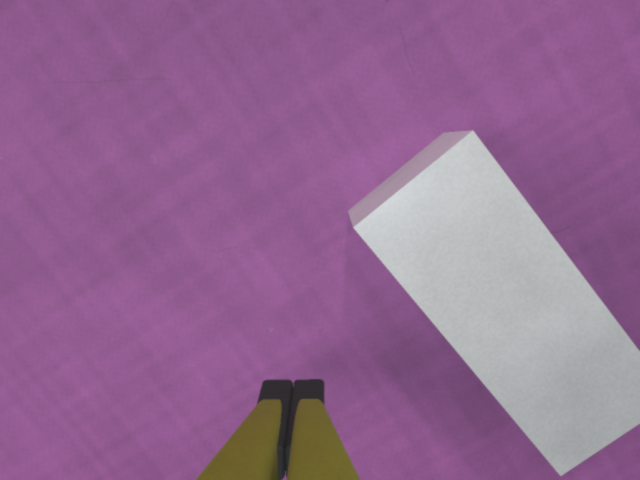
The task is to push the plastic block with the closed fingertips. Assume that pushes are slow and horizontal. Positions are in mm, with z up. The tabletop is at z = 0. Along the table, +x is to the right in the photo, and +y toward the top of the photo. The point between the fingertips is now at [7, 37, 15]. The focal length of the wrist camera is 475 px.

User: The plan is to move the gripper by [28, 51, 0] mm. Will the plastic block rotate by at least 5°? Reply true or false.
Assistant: true

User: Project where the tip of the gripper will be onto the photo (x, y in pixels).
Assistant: [401, 212]

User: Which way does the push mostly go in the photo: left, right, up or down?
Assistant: up

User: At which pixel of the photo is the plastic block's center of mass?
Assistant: [500, 298]

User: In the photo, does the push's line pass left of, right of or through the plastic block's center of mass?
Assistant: Left of it

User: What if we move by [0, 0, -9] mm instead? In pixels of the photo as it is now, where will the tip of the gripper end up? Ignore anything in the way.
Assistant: [295, 376]

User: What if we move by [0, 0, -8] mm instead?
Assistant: [295, 379]
